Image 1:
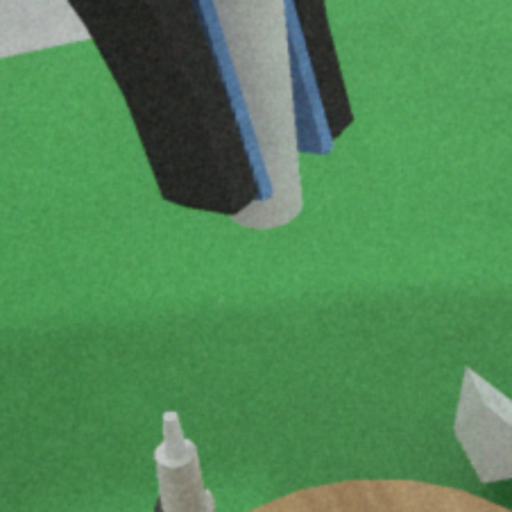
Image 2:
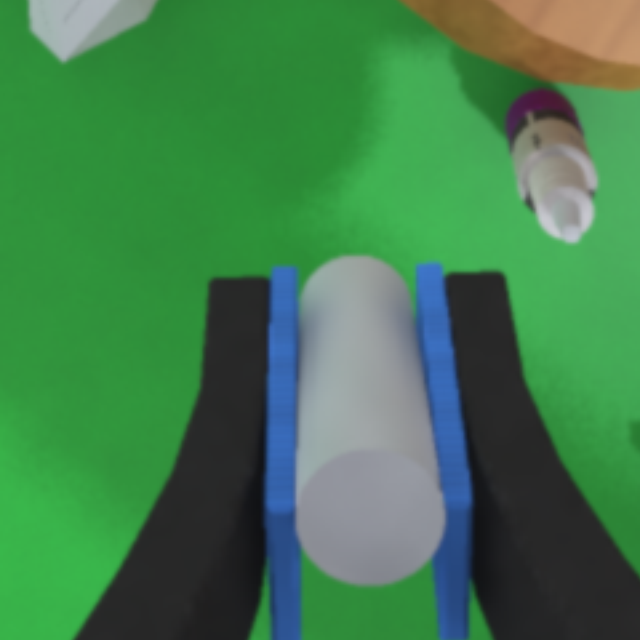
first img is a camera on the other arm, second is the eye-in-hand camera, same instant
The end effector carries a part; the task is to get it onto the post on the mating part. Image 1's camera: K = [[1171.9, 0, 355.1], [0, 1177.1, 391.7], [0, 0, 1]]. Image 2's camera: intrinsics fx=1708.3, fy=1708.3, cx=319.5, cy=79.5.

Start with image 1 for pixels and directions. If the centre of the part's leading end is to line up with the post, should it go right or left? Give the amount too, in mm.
Left, 18.3 mm
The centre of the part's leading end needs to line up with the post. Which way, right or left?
Left
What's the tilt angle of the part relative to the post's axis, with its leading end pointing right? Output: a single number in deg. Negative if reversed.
2
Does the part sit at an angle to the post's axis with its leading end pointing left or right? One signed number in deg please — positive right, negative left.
2
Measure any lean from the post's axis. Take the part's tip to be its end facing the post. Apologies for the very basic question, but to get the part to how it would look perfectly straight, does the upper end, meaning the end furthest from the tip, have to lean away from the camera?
Yes
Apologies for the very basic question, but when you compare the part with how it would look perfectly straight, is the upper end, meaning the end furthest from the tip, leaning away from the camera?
No
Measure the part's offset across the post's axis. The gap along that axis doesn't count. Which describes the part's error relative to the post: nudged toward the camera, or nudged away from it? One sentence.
It's nudged away from the camera.
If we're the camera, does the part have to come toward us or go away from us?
toward us
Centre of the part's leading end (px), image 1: [265, 207]
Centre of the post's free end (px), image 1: [170, 416]
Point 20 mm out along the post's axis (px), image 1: [154, 316]
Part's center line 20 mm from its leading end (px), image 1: [251, 92]
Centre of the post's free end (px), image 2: [571, 234]
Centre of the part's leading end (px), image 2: [355, 307]
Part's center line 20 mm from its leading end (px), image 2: [361, 387]
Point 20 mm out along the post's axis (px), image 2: [588, 295]
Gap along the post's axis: 26.5 mm
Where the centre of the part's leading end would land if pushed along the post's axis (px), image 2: [363, 225]
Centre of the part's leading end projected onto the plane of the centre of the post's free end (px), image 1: [274, 340]
